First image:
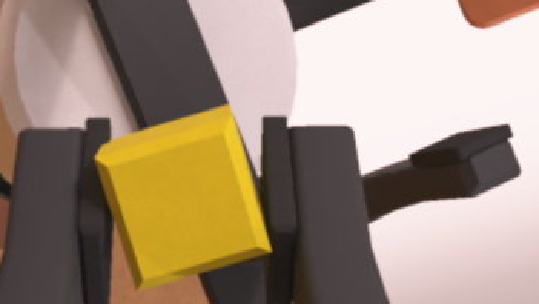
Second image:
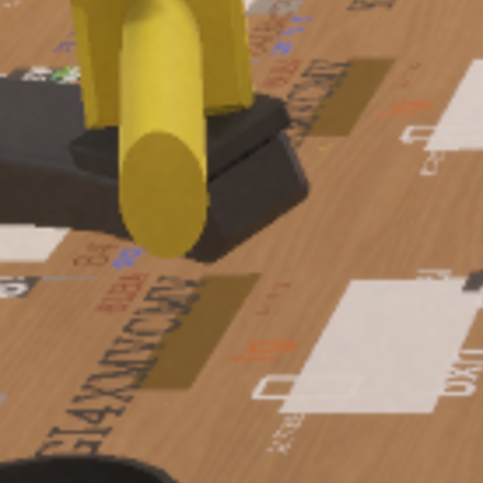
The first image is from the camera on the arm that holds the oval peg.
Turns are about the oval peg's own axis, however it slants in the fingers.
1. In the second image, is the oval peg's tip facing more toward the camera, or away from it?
toward
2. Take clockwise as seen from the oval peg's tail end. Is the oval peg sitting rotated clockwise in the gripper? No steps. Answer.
no
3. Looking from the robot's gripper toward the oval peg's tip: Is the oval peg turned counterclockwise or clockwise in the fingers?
counterclockwise
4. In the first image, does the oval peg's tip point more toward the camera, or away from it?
away
